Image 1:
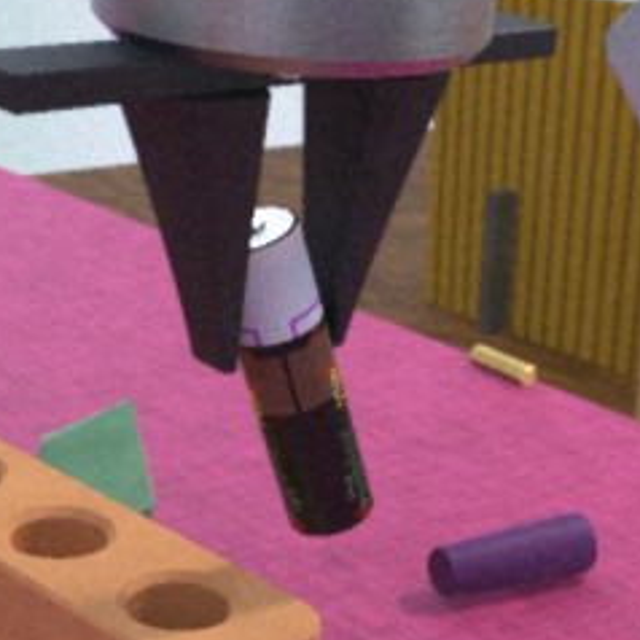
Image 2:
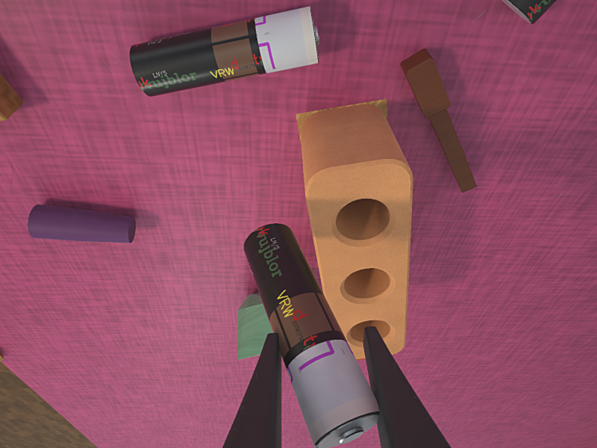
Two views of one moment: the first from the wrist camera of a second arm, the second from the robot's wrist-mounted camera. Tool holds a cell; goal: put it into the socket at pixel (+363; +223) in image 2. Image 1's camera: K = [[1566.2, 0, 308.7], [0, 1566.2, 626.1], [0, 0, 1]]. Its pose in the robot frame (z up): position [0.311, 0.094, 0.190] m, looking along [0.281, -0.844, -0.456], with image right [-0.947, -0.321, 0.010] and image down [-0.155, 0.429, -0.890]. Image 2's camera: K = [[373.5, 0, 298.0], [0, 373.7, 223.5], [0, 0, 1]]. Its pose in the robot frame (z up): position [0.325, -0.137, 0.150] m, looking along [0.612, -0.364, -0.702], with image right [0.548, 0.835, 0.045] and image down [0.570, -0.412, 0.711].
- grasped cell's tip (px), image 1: (331, 512)
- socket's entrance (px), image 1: (178, 599)
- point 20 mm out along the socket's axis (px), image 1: (182, 511)
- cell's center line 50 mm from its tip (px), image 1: (270, 301)
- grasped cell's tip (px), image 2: (268, 241)
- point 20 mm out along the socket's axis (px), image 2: (373, 261)
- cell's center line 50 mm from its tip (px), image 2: (325, 373)
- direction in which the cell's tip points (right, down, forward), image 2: [-0.35, -0.67, 0.65]
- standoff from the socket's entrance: 1.22 cm
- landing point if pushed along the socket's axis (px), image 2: (269, 219)
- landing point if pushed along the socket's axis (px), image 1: (326, 562)
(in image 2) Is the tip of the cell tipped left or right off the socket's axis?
left
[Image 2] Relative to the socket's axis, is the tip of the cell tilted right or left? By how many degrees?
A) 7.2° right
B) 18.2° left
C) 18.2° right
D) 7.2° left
B
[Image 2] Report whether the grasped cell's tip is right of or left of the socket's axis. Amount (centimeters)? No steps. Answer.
left, 3.56 cm
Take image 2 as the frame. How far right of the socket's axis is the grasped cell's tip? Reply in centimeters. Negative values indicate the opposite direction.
-3.56
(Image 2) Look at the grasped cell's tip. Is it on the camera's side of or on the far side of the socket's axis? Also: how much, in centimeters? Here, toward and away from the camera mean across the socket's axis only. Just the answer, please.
camera's side, 0.69 cm
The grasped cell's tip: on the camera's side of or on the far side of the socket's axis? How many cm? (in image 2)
camera's side, 0.69 cm
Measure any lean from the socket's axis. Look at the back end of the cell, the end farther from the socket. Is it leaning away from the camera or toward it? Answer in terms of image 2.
Away
